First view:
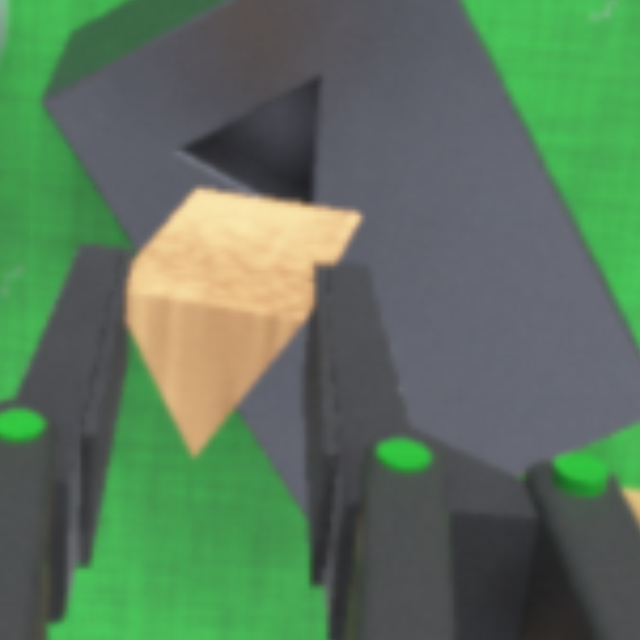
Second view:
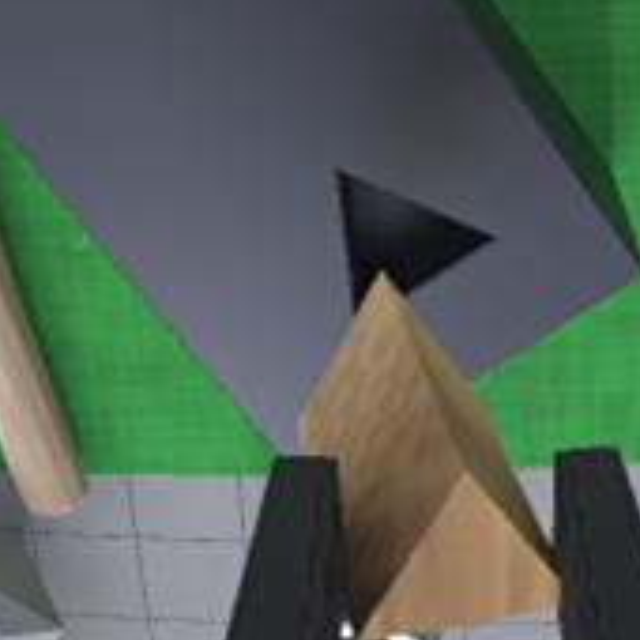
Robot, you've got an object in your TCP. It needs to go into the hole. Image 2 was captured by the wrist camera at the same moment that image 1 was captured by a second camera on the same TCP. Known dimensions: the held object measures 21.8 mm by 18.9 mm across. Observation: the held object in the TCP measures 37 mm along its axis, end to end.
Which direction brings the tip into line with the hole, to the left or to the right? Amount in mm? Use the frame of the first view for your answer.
left, 0.7 mm
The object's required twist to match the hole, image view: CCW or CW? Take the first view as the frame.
CCW
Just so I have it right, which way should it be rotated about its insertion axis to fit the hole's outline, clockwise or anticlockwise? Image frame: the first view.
Anticlockwise
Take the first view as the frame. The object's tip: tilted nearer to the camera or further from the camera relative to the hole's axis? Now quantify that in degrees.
further, 4°
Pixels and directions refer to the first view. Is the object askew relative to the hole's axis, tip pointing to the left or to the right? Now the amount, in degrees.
right, 12°
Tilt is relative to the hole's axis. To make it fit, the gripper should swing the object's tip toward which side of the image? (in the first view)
Left
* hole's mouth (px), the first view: (269, 153)
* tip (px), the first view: (274, 246)
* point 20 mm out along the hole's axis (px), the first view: (269, 202)
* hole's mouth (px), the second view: (397, 247)
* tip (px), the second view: (386, 366)
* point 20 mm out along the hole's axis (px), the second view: (395, 316)
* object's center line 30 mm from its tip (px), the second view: (449, 529)
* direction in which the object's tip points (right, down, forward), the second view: [-0.22, -0.34, 0.92]
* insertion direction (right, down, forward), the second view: [0.01, -0.30, 0.95]
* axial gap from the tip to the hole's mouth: 33.6 mm
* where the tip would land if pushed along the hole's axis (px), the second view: (392, 243)
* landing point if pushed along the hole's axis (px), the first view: (274, 158)
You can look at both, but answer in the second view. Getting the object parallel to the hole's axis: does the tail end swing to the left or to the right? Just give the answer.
left
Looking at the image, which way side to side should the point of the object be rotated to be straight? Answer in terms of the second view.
Right
